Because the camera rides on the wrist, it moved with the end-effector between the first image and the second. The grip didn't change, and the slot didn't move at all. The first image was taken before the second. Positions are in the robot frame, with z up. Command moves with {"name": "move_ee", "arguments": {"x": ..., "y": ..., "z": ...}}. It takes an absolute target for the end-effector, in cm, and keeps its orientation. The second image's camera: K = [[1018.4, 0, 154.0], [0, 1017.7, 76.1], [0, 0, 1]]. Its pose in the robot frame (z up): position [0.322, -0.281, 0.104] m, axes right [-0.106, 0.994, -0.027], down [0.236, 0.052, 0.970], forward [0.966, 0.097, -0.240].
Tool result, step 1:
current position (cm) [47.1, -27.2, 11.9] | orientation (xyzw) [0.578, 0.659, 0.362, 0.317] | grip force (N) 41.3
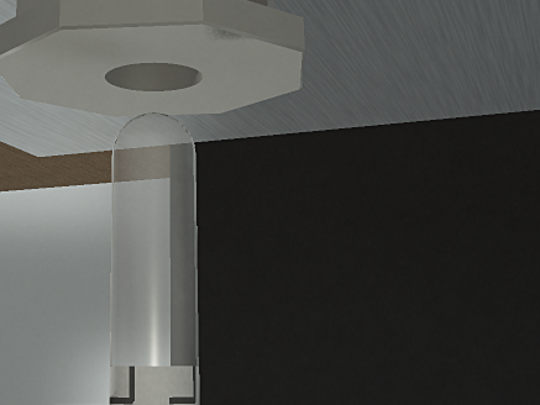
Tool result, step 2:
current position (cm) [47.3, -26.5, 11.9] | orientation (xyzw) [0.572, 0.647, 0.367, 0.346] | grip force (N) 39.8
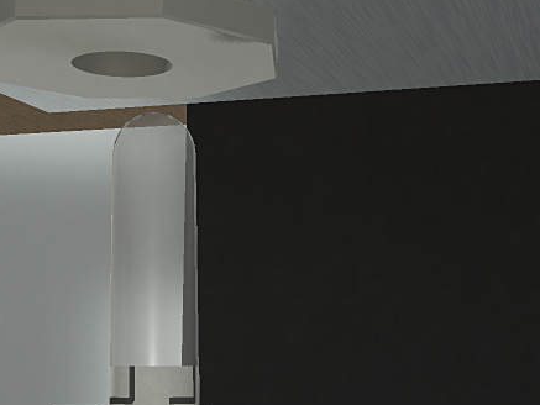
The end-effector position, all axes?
[47.3, -26.5, 11.9]
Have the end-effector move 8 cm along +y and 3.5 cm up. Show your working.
Now at [47.3, -26.5, 11.9]
Move by [0.0, 8.0, 3.5]
x: 47.3 + 0.0 = 47.3
y: -26.5 + 8.0 = -18.5
z: 11.9 + 3.5 = 15.4
=> {"name": "move_ee", "arguments": {"x": 47.3, "y": -18.5, "z": 15.4}}
